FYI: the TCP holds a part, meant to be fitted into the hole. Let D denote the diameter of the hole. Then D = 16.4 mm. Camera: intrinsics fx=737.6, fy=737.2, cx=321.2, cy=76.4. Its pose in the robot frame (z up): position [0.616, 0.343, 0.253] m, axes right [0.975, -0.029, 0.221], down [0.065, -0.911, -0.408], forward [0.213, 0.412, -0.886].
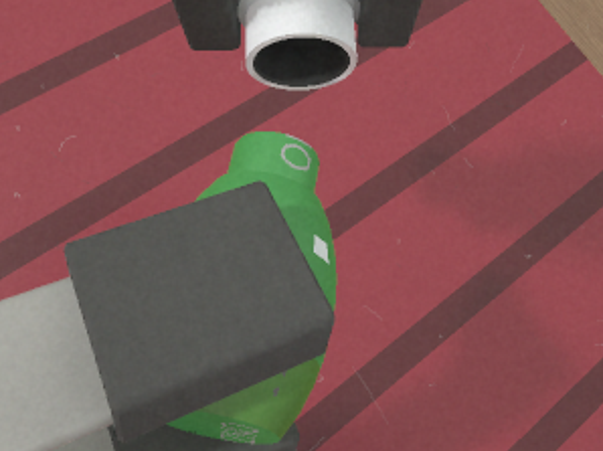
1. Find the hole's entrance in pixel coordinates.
[301, 63]
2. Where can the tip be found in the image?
[277, 153]
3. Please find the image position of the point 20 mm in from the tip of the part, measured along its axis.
[251, 268]
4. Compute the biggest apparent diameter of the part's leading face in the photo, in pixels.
82
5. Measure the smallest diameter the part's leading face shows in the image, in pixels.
39
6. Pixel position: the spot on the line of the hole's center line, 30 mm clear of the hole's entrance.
[308, 225]
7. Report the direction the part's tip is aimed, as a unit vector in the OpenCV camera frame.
[0.16, -0.80, 0.57]
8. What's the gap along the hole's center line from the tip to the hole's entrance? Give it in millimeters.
17.8 mm
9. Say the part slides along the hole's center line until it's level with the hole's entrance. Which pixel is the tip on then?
[275, 60]
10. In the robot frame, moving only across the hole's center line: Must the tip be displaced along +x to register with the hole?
yes
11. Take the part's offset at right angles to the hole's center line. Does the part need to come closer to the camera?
No.
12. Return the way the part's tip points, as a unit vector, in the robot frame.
[0.23, 0.96, -0.14]
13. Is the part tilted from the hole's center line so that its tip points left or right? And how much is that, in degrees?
12 deg right
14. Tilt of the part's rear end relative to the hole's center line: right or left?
left
